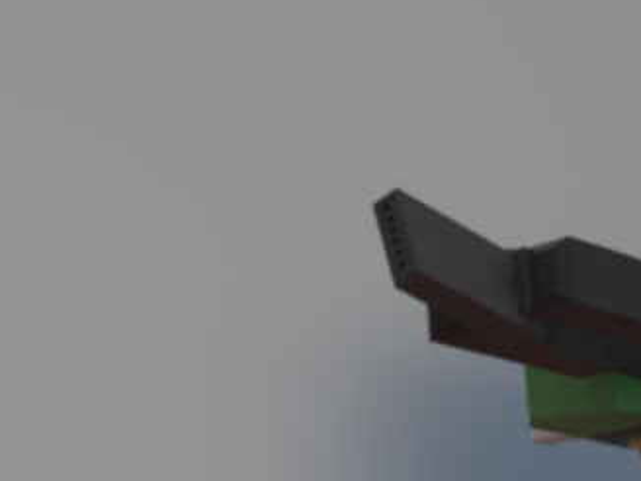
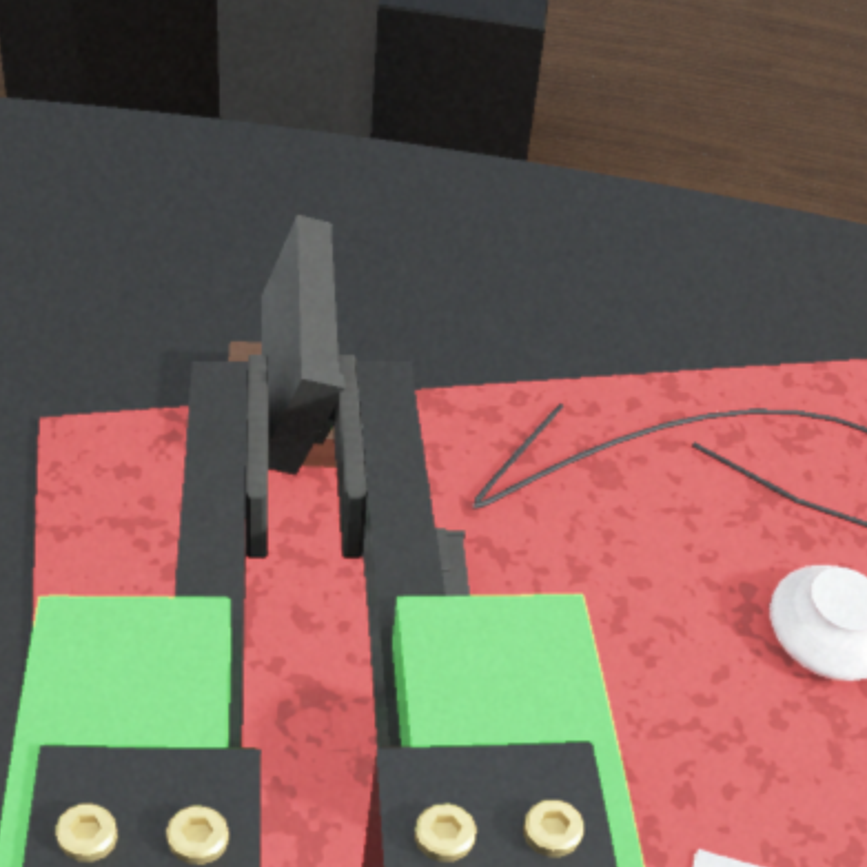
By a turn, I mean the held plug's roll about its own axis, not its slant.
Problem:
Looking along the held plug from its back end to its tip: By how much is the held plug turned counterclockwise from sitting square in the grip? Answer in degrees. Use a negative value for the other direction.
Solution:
-18
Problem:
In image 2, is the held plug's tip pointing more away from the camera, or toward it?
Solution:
Away
